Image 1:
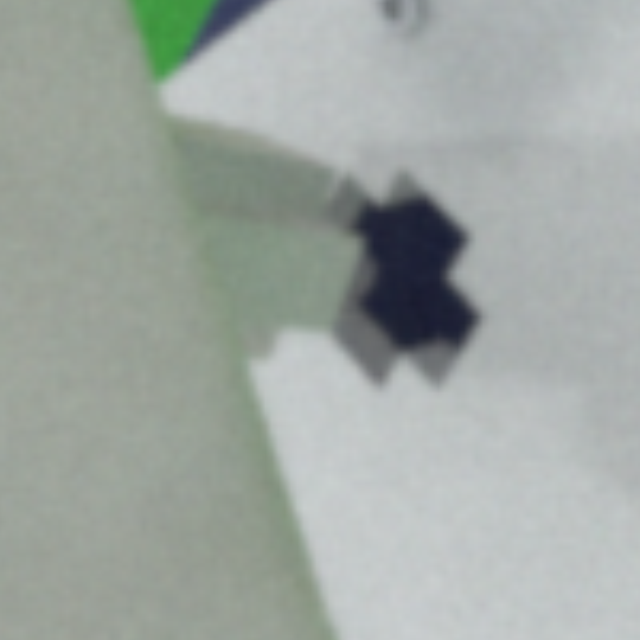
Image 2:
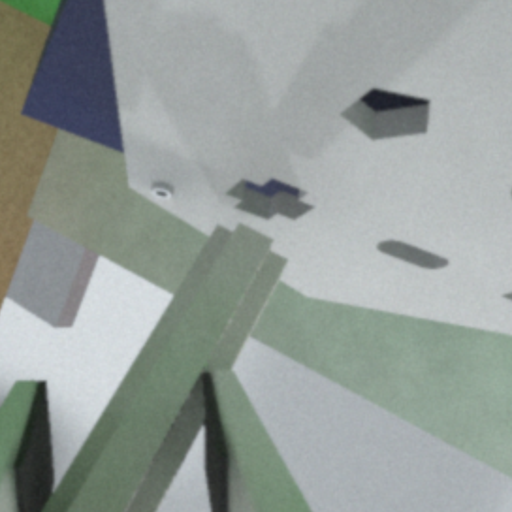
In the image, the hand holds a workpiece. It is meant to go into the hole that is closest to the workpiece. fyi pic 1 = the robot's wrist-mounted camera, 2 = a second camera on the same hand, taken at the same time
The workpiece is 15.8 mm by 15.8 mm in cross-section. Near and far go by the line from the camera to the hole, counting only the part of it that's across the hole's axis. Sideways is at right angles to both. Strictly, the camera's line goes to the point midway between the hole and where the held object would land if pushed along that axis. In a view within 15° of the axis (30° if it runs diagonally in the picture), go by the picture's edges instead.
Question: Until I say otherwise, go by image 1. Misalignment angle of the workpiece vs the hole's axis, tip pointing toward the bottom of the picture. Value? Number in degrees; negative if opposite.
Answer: 10
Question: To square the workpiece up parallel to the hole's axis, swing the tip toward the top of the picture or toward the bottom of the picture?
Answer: Up
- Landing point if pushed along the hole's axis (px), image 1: x=338, y=227
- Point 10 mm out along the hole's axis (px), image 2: x=262, y=245
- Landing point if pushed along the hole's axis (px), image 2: x=256, y=211
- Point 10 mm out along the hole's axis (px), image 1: x=310, y=302
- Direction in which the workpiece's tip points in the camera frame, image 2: [0.47, -0.73, 0.50]
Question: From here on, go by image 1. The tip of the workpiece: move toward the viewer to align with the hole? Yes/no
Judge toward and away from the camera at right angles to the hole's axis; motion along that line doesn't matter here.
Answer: Yes
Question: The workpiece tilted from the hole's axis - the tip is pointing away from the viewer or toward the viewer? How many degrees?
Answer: Away, 17°
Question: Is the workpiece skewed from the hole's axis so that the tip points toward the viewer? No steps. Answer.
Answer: No
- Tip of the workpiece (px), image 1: x=264, y=246
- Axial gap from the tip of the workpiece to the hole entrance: 9.1 mm
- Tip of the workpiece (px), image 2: x=249, y=250
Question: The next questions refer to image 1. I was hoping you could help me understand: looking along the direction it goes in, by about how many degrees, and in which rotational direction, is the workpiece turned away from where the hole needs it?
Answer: 20° counterclockwise
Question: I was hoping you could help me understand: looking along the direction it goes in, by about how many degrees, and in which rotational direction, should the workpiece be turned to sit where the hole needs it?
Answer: 20° clockwise
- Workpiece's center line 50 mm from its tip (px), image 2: x=125, y=470
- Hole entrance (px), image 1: x=391, y=279
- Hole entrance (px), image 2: x=269, y=200
